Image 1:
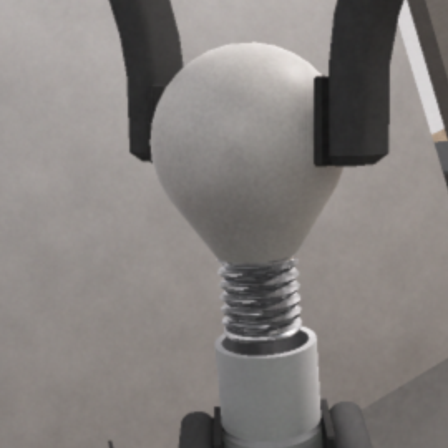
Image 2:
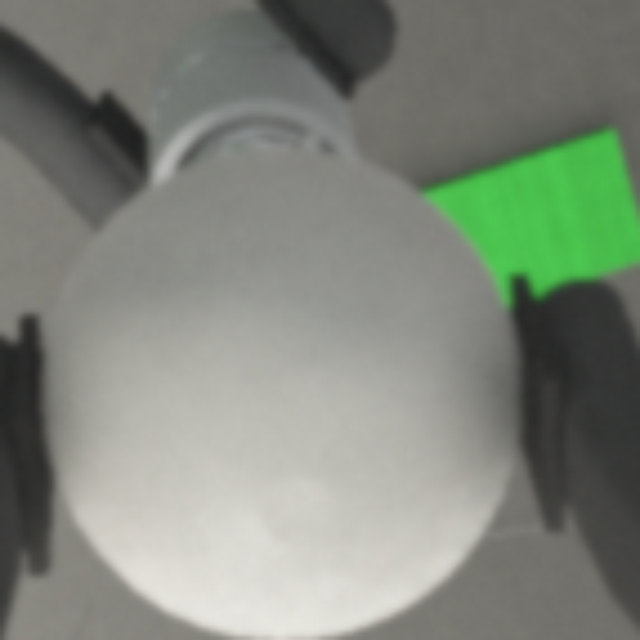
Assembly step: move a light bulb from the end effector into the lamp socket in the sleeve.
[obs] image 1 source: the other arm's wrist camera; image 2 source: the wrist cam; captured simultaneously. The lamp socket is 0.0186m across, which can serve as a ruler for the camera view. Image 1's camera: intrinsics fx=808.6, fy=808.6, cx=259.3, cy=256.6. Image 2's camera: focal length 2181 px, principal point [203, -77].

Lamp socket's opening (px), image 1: [265, 339]
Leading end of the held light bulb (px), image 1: [262, 330]
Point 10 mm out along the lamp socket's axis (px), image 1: [262, 294]
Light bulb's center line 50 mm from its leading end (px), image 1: [245, 89]
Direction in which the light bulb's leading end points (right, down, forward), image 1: [0.07, 0.97, 0.24]
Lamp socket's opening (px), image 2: [258, 202]
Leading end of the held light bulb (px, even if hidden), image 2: [259, 204]
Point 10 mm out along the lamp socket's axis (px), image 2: [263, 242]
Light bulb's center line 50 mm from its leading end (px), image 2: [289, 451]
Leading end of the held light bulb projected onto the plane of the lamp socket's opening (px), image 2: [258, 195]
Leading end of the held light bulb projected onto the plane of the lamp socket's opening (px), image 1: [263, 340]
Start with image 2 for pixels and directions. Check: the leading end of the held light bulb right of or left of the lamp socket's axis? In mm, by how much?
0 mm
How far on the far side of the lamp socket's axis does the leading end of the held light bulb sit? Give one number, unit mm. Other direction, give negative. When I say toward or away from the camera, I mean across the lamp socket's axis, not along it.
-1
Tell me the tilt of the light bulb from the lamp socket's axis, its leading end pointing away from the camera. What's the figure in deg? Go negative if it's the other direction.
0
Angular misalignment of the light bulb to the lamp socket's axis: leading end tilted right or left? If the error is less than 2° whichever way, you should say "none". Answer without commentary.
none
